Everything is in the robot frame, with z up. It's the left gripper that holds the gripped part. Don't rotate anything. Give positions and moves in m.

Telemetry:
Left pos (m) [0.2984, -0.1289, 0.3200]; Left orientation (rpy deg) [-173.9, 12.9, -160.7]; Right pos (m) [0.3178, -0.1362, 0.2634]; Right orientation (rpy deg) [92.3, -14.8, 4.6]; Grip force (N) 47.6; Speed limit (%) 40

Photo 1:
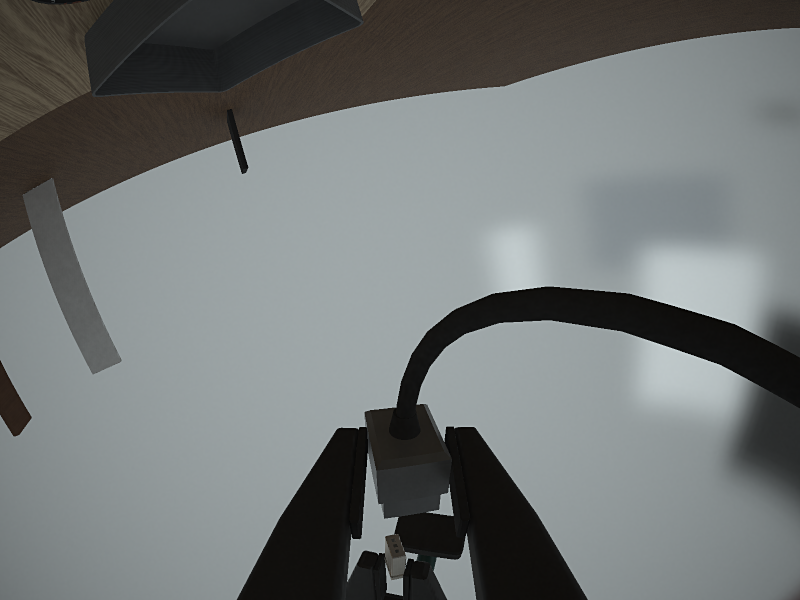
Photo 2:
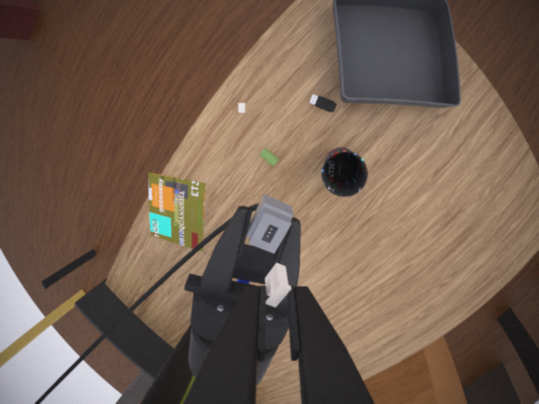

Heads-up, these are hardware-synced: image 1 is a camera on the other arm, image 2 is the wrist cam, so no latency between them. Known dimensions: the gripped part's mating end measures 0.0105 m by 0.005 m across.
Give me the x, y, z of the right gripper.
[0.3178, -0.1362, 0.2634]
